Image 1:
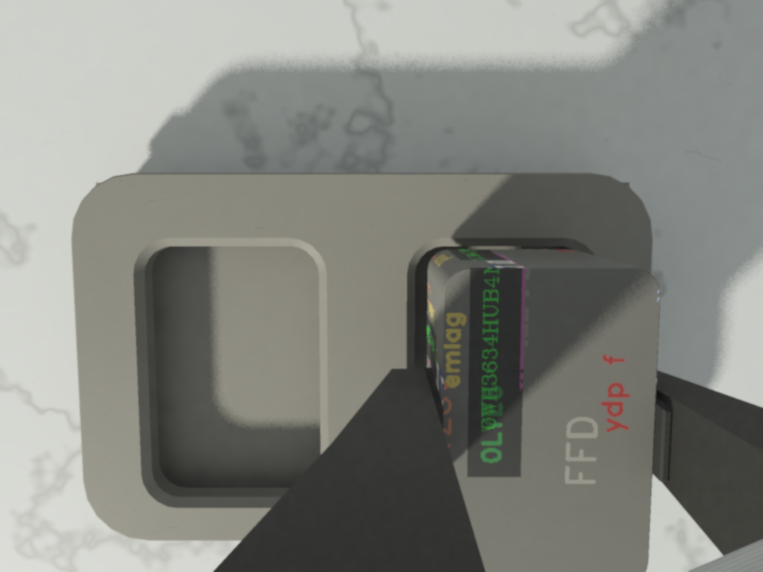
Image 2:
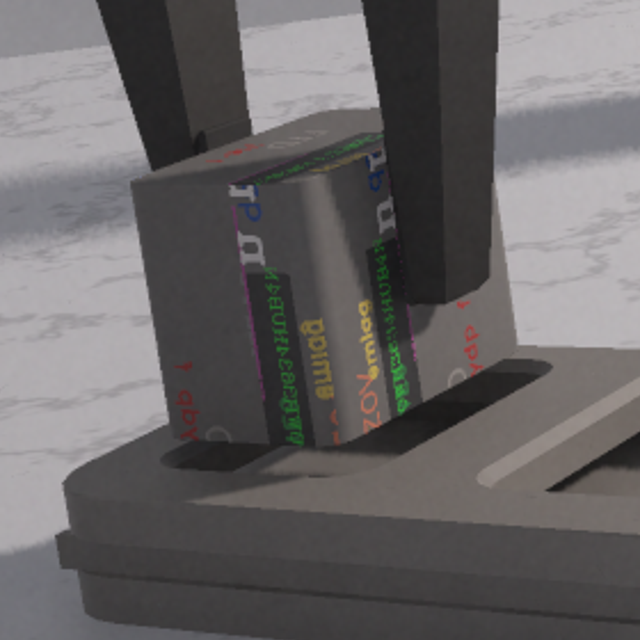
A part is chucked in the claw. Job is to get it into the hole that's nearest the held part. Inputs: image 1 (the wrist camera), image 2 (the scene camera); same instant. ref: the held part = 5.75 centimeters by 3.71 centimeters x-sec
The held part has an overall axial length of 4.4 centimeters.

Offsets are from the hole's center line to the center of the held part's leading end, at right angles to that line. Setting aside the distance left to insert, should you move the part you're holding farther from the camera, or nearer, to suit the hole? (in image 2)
Farther
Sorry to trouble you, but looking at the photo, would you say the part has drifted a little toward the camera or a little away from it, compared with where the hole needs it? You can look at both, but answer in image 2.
toward
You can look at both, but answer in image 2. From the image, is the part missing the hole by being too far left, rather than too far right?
Yes
